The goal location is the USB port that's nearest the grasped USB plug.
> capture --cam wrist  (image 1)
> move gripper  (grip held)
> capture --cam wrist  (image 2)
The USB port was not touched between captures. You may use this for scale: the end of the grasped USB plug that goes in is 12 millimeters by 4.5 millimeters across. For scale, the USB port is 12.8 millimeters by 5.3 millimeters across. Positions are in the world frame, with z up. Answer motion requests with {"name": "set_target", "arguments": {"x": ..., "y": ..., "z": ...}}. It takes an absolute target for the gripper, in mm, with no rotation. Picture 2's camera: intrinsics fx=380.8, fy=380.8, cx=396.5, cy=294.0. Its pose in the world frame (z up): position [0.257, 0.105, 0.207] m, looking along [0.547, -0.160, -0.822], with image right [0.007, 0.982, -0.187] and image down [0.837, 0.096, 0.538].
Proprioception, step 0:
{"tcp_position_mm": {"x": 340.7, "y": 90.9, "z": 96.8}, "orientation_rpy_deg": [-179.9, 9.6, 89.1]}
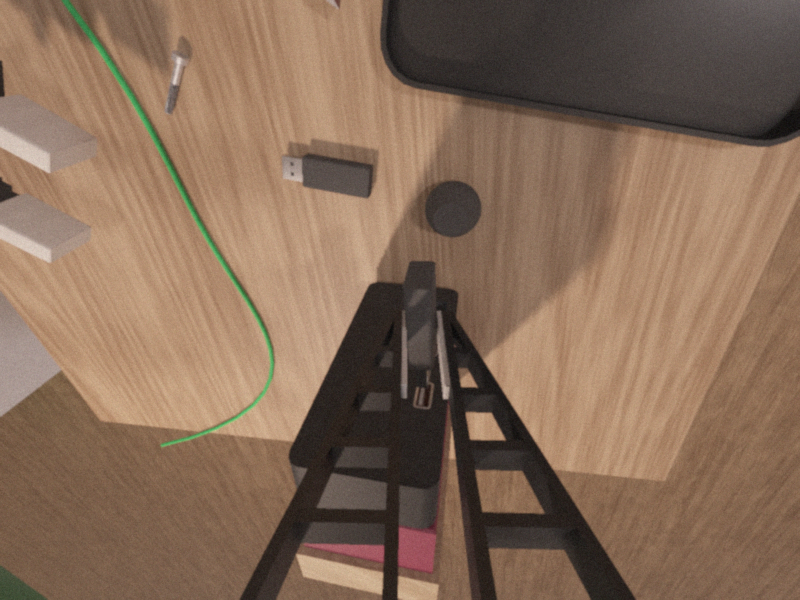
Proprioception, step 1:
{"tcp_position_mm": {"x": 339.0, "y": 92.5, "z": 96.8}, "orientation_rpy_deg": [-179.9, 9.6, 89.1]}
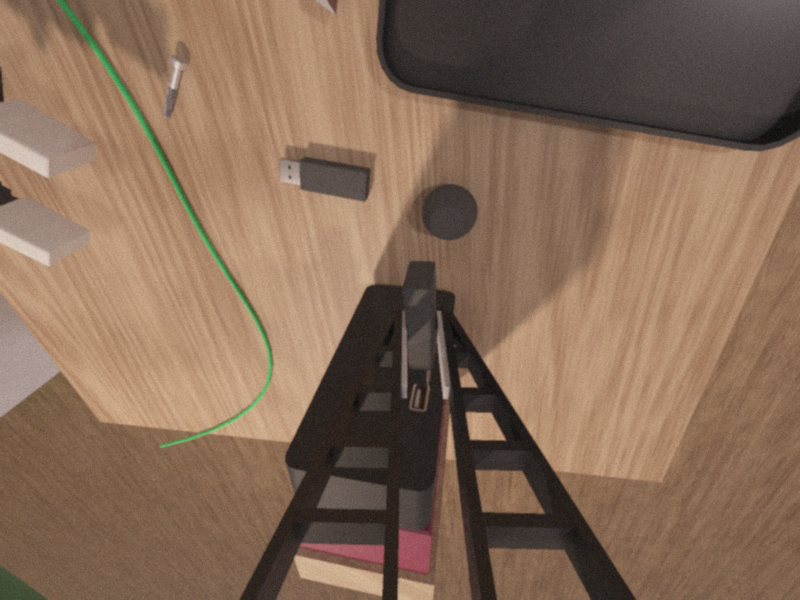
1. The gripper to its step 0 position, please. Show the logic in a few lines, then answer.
Now at {"x": 339.0, "y": 92.5, "z": 96.8}
Move by {"x": 1.7, "y": -1.6, "z": 0.0}
x: 339.0 + 1.7 = 340.7
y: 92.5 - 1.6 = 90.9
z: 96.8 + 0.0 = 96.8
=> {"name": "set_target", "arguments": {"x": 340.7, "y": 90.9, "z": 96.8}}
